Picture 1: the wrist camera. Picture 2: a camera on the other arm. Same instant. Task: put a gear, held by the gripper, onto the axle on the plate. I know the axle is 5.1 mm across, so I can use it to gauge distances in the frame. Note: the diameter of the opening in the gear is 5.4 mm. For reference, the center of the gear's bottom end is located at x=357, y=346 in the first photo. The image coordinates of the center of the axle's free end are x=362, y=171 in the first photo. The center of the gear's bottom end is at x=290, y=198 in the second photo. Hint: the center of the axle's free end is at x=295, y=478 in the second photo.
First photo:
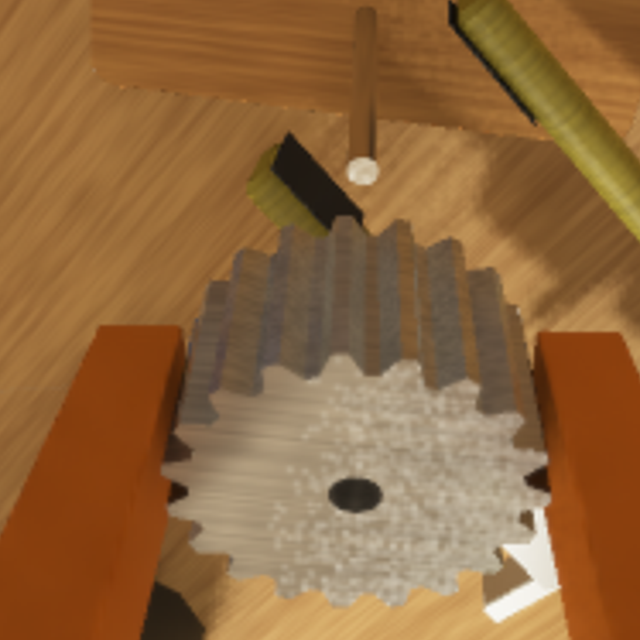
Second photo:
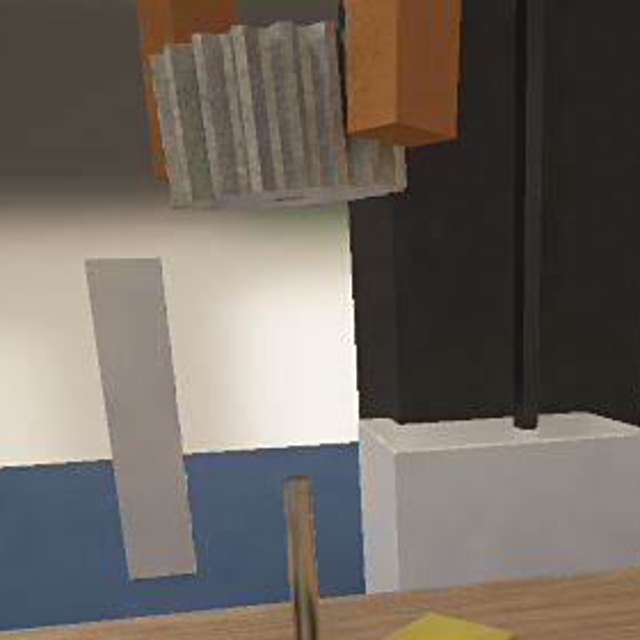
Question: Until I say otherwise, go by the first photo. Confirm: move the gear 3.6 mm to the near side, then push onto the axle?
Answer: No. That move goes the wrong way. Tilt the gear's rear end 4 degrees to the near side, pivoting on its leading end. Shift the gear 3.6 mm to the far side. Then guide it straight on.
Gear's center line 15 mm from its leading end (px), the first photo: x=356, y=451
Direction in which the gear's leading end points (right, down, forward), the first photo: [0.03, -0.53, 0.85]
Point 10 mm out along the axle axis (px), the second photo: x=291, y=421
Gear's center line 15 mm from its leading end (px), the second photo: x=278, y=96
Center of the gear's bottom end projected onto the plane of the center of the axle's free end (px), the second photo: x=309, y=474
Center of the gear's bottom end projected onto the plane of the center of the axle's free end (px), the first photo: x=362, y=152
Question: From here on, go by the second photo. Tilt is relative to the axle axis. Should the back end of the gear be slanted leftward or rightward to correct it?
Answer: It should be slanted rightward.
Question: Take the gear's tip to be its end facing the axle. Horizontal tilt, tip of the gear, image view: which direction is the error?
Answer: Right
